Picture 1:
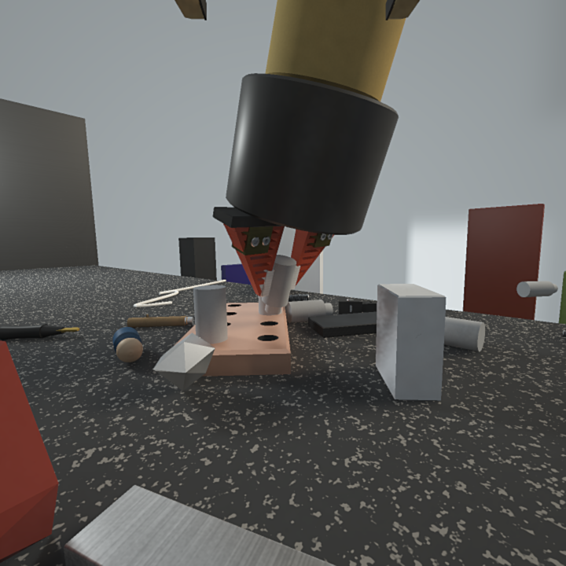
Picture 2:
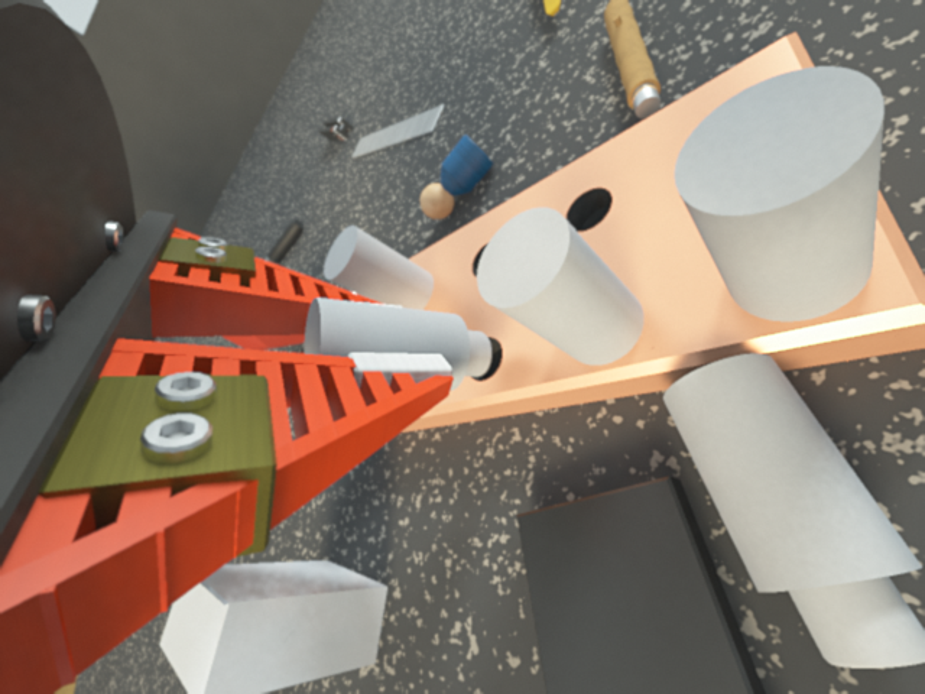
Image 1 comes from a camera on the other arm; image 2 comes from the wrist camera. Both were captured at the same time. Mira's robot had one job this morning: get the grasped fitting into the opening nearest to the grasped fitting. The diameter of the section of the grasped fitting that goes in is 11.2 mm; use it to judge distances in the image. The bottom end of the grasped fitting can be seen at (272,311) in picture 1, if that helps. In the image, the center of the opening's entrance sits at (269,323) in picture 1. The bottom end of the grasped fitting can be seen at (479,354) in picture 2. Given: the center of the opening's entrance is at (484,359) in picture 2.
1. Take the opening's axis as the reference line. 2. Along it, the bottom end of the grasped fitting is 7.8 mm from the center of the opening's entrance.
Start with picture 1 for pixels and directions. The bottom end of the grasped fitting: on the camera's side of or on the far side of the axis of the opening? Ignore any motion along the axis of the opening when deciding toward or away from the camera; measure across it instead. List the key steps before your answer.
Picture 1: tip at (272,311), opening at (269,323)
Picture 2: tip at (479,354), opening at (484,359)
Let g be the gap along the axis, d the offset away from picture 1's camera, and s the offset to the right in picture 1
s ≈ 2.5 mm
In picture 1 it looks 8.7 mm out along the axis: 0.97 g + 0.26 d = 8.7
In picture 2 it looks 1.7 mm out along the axis: 0.71 g - 0.59 d - 0.39 s = 1.7
Solving: g = 7.7 mm, d = 4.7 mm
Final answer: Far side
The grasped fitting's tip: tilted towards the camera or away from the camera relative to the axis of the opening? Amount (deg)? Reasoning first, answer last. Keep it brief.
If it were straight, the grasped fitting would be seen about 77° from end-on
It's seen about 60° from end-on
Its tail end leans 77 - 60 = 17° towards the camera, so its tip points away from the camera
Final answer: Away, 17°
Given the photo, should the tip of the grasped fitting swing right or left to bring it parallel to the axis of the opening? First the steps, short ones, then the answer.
Tip at (272,311)
30 mm back along its center line: (280,272)
If it were straight, that would be at (271,268)
The difference has a component of 8.2 px right
At about 1.46 px/mm, that's 8.2 / 1.46 = 5.6 mm
Its tail end leans asin(5.6 / 30) = 11° that way, so its tip points left
Final answer: Right
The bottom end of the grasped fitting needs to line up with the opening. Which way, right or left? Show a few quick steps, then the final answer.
Tip at (272,311), opening at (269,323)
Gap along the axis ≈ 7.8 mm
Pushed straight in, it lands at (272,321)
Its miss has a component of 3.6 px right
Scale that way ≈ 1.42 px/mm
Offset = 3.6 / 1.42 = 2.5 mm
Final answer: Left
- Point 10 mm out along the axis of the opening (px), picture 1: (268,309)
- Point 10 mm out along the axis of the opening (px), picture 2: (459,346)
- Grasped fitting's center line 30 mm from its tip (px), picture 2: (358,346)
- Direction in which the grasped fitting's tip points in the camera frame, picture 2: [0.85, 0.06, 0.52]
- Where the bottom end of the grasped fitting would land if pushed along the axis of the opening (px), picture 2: (498,363)
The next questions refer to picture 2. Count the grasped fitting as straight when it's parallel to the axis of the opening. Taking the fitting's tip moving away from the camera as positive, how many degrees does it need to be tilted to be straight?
9°
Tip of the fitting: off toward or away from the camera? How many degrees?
Toward, 9°
